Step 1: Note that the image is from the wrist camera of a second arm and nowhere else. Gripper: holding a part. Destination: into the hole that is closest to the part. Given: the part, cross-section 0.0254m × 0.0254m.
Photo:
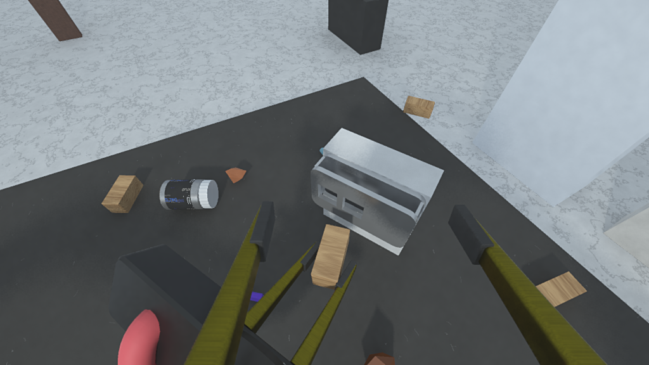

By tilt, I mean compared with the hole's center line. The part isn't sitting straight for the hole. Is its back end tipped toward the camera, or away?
Toward

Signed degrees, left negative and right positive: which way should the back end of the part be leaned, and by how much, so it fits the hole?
-17°

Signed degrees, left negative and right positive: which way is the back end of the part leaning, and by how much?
+17°
